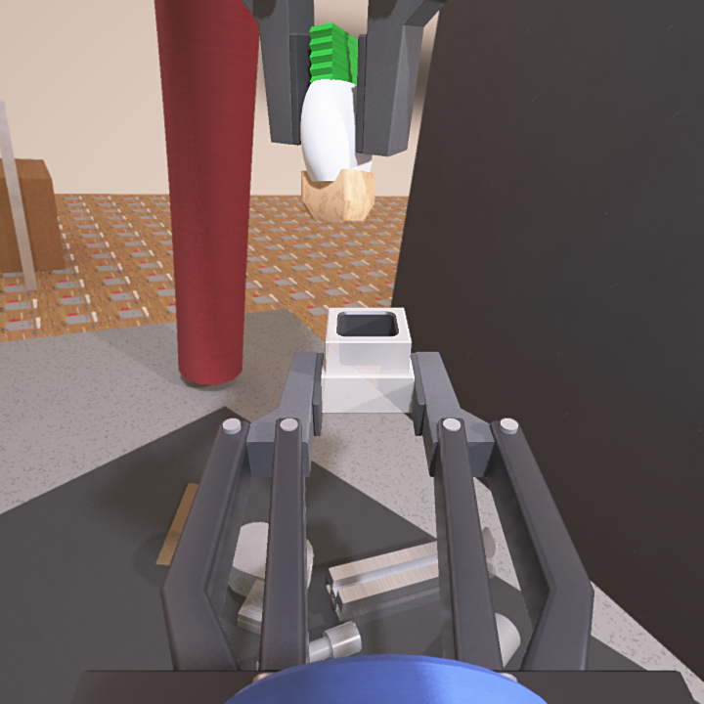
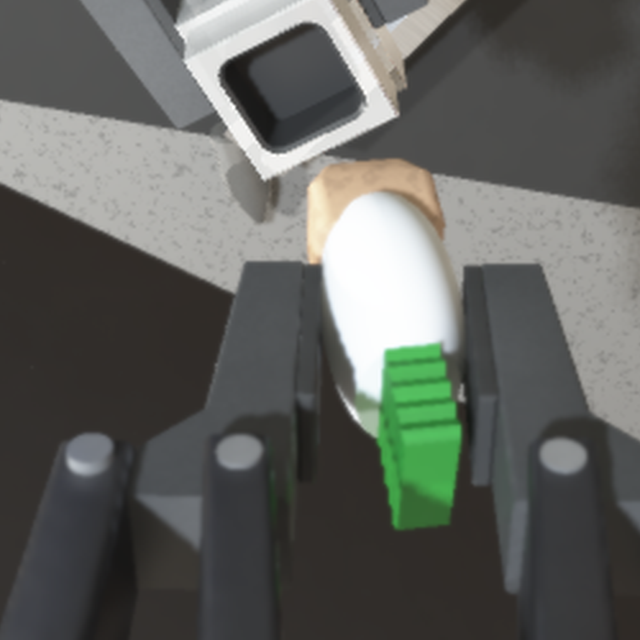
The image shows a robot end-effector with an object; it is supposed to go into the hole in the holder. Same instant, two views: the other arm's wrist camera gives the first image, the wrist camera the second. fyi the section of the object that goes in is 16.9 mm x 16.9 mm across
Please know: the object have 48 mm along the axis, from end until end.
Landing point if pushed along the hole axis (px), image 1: (339, 317)
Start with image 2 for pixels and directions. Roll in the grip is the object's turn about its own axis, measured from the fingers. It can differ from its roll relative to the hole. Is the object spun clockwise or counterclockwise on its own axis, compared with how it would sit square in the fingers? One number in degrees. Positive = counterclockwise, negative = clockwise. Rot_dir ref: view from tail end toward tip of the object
-1
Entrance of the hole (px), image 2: (293, 90)
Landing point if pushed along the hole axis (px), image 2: (354, 88)
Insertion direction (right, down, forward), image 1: [0.00, 0.88, 0.48]
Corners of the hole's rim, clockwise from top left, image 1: (339, 311), (393, 311), (397, 335), (338, 335)
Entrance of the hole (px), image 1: (367, 323)
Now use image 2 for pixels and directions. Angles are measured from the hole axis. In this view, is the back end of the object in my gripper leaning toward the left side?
No
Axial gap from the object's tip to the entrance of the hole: 31.4 mm
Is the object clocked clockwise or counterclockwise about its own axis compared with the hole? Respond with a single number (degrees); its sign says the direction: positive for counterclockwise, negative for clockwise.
-28
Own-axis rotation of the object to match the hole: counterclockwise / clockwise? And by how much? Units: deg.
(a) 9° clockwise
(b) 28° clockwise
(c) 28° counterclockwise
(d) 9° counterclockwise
c
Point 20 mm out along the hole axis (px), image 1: (368, 262)
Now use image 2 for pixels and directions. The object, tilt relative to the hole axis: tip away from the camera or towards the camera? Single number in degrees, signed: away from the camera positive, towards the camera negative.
-13
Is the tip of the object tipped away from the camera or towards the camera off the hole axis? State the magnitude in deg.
Towards, 13°
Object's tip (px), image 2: (363, 192)
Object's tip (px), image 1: (338, 220)
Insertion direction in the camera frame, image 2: [-0.03, -0.55, 0.83]
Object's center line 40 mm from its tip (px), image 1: (338, 70)
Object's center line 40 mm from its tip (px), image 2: (414, 426)
